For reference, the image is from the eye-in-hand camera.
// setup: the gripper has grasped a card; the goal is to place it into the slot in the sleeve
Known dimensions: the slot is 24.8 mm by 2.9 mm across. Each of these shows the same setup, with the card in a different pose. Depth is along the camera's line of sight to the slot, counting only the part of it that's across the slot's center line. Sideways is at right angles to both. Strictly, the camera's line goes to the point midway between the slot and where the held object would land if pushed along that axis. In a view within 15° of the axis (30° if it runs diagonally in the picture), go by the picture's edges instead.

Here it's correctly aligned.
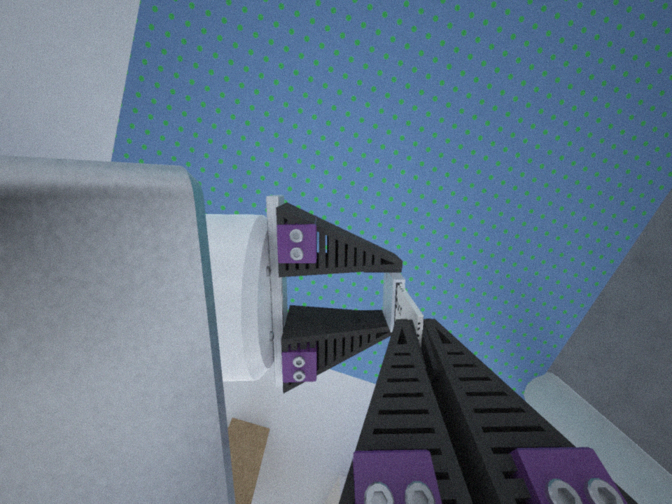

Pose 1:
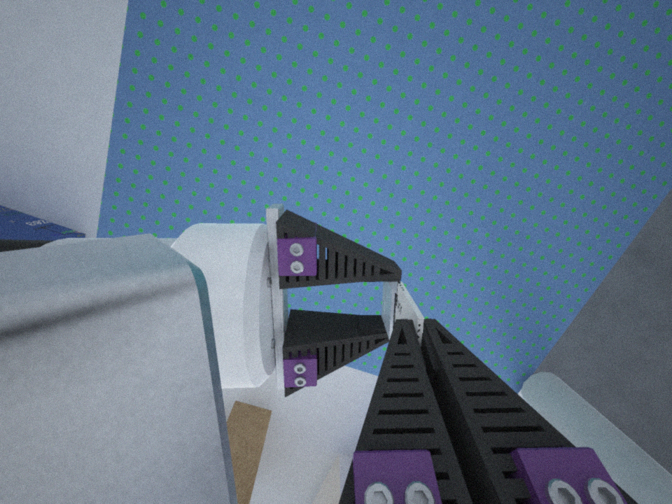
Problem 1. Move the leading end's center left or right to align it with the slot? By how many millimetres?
Left, 3 mm
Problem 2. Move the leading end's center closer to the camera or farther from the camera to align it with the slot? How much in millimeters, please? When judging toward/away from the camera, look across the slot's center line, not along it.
Farther, 6 mm
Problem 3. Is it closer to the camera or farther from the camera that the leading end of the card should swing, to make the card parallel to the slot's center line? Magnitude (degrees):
0°
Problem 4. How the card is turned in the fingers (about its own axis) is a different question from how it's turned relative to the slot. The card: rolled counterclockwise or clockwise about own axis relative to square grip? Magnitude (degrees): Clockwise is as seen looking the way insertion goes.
0°
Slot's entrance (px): [396, 315]

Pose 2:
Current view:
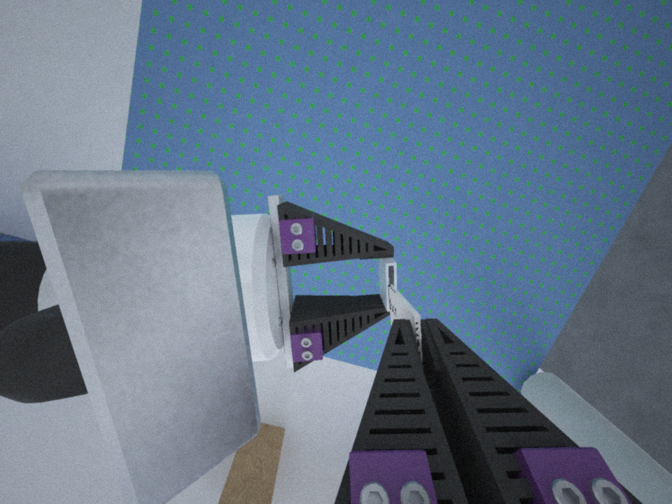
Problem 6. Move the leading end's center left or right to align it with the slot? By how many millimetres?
Right, 5 mm
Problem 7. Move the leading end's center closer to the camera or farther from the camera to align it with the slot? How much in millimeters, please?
Closer, 2 mm
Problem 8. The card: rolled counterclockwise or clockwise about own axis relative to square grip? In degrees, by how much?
Counterclockwise, 7°
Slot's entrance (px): [391, 287]

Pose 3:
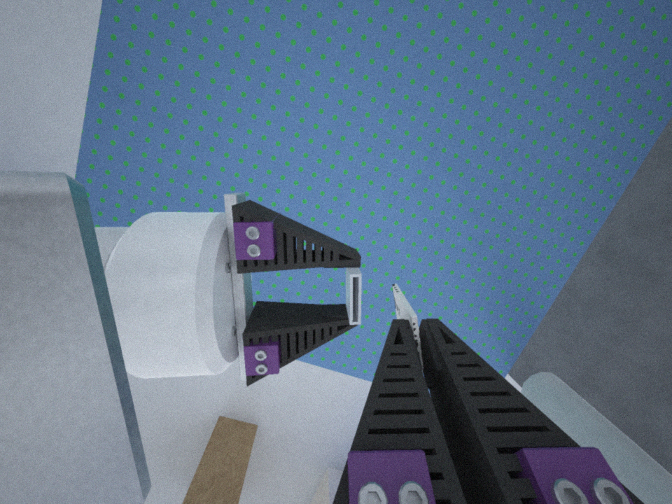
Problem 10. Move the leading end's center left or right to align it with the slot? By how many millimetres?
Left, 17 mm
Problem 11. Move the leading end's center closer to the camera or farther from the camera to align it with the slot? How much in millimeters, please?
Closer, 8 mm
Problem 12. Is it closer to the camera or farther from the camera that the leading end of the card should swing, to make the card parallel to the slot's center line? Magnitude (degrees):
Closer, 2°
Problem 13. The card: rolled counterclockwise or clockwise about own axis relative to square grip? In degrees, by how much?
Counterclockwise, 10°
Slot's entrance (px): [355, 300]

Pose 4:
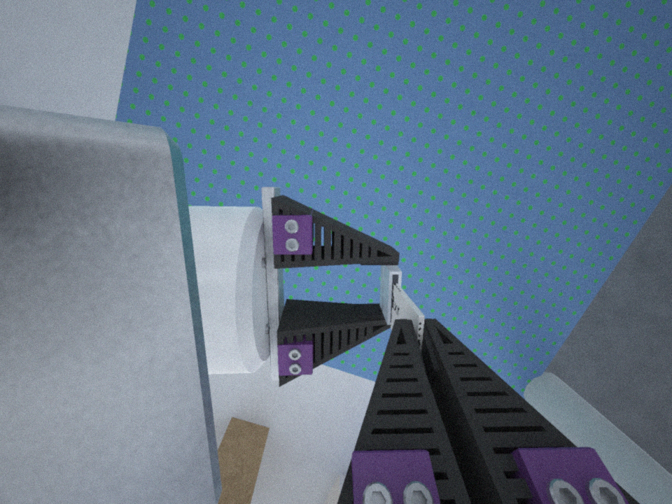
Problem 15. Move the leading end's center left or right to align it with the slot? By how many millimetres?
Right, 2 mm
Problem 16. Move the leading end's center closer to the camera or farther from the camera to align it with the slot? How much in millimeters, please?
Closer, 3 mm
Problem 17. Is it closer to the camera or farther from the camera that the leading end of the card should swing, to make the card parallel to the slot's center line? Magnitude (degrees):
Farther, 2°
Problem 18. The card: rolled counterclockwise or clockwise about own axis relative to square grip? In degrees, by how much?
0°
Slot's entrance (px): [394, 298]

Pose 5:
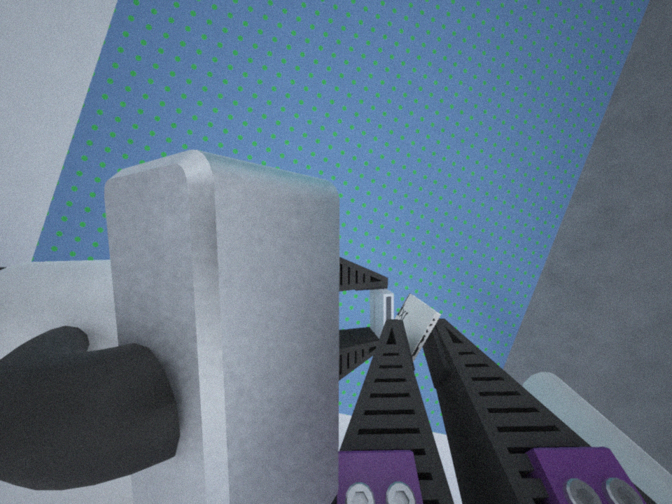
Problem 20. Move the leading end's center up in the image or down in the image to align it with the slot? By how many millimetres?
Down, 5 mm
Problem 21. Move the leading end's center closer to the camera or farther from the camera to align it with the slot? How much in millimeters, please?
Farther, 5 mm
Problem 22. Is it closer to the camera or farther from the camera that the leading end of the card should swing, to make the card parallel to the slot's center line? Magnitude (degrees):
Closer, 10°
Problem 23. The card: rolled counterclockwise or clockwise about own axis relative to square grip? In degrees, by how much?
Clockwise, 30°
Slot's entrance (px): [388, 319]

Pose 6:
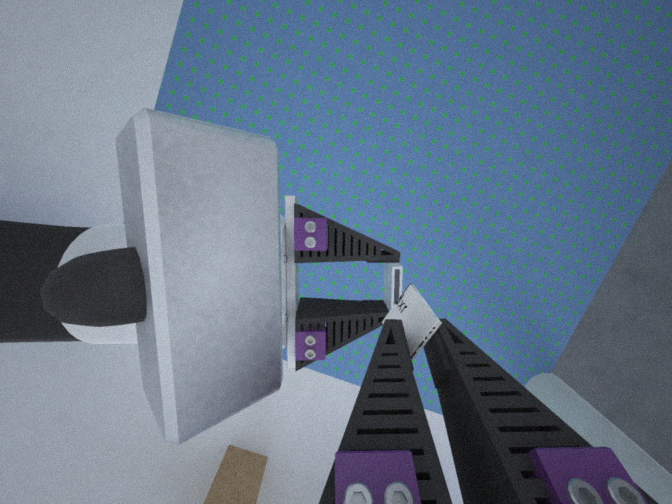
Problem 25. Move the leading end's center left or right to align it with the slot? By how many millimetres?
Right, 4 mm
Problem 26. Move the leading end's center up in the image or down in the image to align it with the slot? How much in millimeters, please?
0 mm
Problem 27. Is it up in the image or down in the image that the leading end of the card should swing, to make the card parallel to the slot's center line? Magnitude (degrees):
Down, 9°
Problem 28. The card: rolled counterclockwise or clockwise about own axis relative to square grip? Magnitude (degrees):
Clockwise, 31°
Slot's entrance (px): [396, 290]

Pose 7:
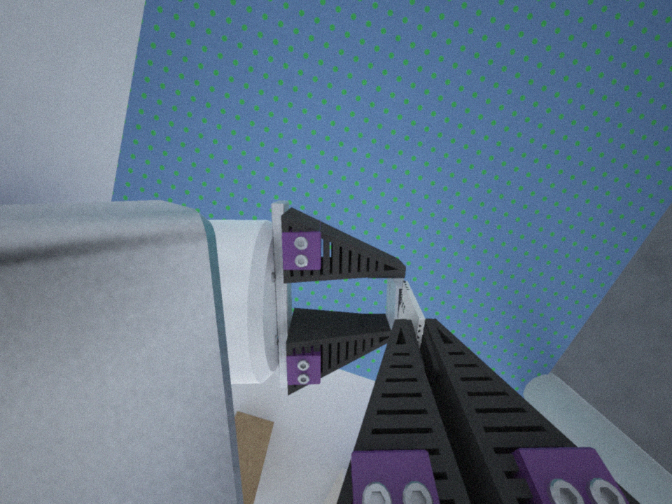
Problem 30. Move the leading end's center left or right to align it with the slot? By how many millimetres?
Left, 2 mm
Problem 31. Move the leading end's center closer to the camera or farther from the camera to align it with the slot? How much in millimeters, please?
Farther, 5 mm
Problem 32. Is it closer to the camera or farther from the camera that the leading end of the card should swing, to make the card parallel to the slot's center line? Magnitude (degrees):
Farther, 2°
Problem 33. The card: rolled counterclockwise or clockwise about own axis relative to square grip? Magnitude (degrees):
Clockwise, 3°
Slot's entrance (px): [400, 312]
